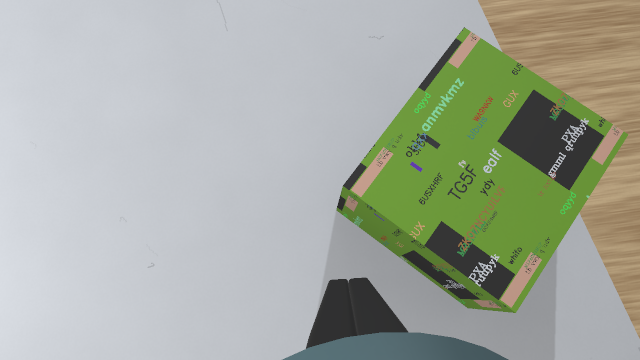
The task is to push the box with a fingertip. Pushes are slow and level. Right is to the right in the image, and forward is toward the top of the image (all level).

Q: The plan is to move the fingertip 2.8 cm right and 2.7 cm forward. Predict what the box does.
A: It slides along with almost no turn.
